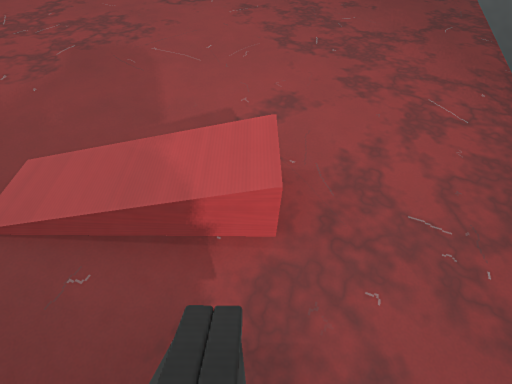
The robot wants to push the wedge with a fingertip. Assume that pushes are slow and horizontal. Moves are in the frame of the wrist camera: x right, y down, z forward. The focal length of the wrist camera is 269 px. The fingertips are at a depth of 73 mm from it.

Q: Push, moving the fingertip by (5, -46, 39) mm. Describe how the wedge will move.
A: It slides, and turns counterclockwise by about 20° (seen from above).
